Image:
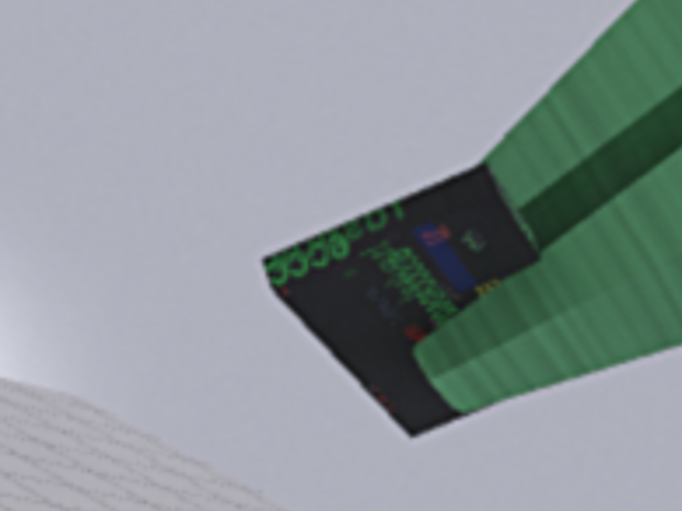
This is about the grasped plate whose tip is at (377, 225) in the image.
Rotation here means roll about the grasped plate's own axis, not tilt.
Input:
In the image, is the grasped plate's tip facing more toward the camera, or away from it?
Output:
Toward
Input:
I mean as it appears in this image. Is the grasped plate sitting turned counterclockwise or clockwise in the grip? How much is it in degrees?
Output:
9° clockwise
